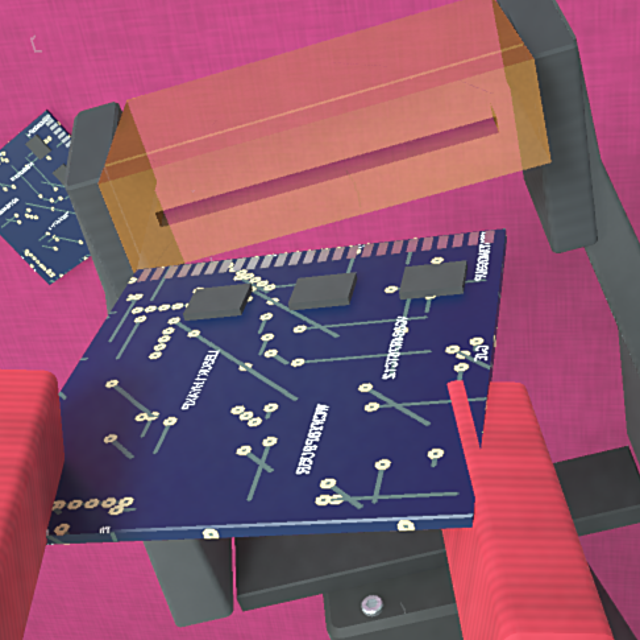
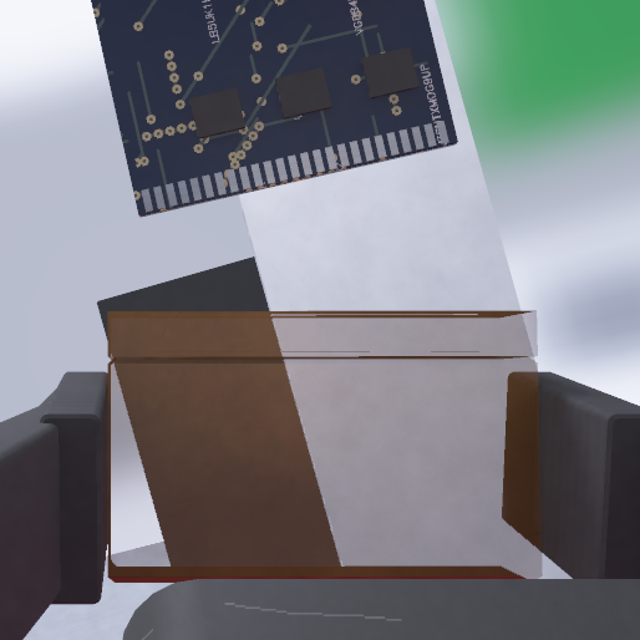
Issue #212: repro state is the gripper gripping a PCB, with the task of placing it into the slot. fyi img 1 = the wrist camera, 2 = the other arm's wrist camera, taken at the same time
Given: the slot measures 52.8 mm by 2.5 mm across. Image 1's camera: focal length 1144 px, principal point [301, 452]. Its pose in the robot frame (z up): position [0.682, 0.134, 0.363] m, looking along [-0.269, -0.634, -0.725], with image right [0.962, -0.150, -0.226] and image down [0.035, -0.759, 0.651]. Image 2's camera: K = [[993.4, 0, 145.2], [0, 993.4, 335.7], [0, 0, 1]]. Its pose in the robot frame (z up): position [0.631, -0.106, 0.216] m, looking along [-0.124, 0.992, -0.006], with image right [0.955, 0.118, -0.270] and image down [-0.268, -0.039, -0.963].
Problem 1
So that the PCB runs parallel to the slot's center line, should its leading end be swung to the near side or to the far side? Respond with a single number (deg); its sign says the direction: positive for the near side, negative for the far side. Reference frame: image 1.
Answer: -2

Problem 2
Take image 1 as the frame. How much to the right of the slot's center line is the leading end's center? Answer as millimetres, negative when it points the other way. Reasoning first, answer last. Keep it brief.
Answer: Leading end at [314, 254], slot at [324, 173]
Gap along the axis ≈ 21.3 mm
Pushed straight in, it lands at [310, 194]
Its miss has a component of 15.7 px left
Scale that way ≈ 6.65 px/mm
Offset = 15.7 / 6.65 = 2.4 mm
Answer: -2.4

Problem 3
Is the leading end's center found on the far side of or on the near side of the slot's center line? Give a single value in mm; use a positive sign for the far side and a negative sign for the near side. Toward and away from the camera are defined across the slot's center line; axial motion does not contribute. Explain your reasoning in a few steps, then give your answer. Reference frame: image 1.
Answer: Image 1: leading end at [314, 254], slot at [324, 173]
Image 2: leading end at [296, 180], slot at [313, 314]
Let g be the gap along the axis, d the offset away from image 1's camera, and s the offset to the right in image 1
s ≈ -2.4 mm
In image 1 it looks 10.5 mm out along the axis: 0.36 g + 0.93 d + 0.02 s = 10.5
In image 2 it looks 21.5 mm out along the axis: 1.0 g + 0.07 d = 21.5
Solving: g = 21.3 mm, d = 3.1 mm
Answer: 3.1

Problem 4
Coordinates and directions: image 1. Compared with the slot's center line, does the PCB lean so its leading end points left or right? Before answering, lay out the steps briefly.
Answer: Leading end at [314, 254]
50 mm back along its center line: [225, 483]
If it were straight, that would be at [328, 466]
The difference has a component of 104.7 px left
At about 9.89 px/mm, that's 104.7 / 9.89 = 10.6 mm
Its tail end leans asin(10.6 / 50) = 12° that way, so its leading end points right
Answer: Right

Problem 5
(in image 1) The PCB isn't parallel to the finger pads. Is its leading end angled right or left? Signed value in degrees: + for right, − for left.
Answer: 12

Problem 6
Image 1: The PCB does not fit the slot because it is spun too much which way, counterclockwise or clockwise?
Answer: clockwise

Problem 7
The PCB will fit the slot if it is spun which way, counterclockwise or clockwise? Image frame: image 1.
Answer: counterclockwise

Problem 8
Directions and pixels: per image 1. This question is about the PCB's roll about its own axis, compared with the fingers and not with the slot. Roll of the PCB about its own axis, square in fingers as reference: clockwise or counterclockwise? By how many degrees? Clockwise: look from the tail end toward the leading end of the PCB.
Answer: 15 degrees counterclockwise
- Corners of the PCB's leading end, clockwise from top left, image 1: [141, 268], [500, 228], [502, 239], [144, 278]
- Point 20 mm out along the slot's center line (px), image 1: [329, 227]
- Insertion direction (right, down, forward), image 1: [-0.02, -0.57, 0.82]
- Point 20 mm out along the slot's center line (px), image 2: [312, 192]
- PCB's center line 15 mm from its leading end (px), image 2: [276, 90]
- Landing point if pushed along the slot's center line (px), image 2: [298, 313]

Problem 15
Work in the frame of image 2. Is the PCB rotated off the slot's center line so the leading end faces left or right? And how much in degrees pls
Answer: 12 degrees right

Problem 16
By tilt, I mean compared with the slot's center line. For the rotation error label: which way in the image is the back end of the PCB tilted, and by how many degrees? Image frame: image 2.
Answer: Left, 12°
